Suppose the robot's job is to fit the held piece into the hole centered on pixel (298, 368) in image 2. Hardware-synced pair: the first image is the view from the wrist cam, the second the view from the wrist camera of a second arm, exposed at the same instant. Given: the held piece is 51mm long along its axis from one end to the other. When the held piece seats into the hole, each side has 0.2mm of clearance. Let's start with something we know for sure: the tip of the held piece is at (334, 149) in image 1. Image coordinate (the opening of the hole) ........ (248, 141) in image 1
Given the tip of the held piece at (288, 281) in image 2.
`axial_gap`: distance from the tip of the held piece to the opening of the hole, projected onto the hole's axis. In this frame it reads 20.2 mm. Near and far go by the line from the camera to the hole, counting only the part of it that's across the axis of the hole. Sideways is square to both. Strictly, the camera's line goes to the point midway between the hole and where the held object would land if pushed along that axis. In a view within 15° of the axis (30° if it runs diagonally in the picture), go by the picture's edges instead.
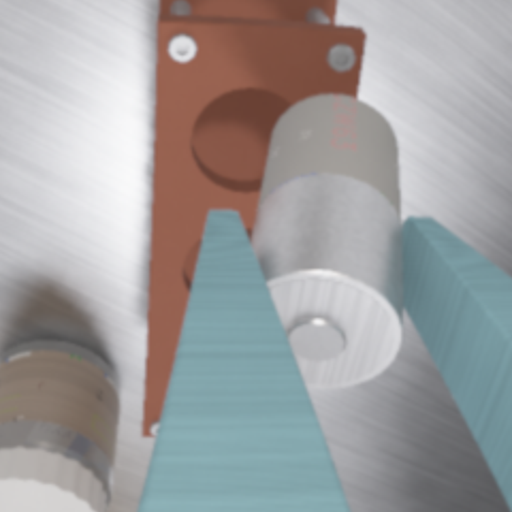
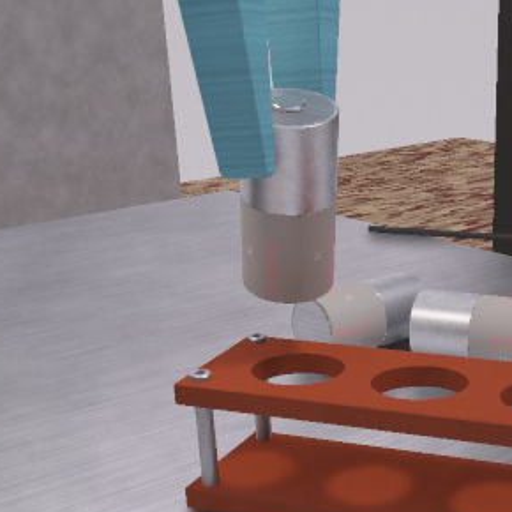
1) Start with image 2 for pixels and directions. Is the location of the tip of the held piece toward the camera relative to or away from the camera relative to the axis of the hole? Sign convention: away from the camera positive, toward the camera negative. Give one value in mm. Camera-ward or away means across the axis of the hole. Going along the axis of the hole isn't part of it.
17.4
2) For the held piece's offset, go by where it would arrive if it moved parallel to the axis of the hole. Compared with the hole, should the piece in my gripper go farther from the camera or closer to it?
It should go closer to the camera.
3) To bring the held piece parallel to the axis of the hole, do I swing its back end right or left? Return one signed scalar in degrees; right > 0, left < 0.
-3
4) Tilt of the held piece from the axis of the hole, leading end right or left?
Left
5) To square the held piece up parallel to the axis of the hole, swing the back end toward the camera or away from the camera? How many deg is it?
Away, 14°
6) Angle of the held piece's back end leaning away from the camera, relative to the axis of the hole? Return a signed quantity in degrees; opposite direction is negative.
-14
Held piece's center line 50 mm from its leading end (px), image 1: (317, 336)
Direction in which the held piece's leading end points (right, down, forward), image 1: [0.30, -0.66, 0.69]
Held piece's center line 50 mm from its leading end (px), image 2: (288, 106)
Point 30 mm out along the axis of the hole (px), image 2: (292, 261)
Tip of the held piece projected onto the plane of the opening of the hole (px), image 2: (292, 349)
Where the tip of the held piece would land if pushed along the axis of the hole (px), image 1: (317, 110)
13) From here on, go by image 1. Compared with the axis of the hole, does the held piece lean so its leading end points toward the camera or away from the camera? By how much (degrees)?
Toward, 4°
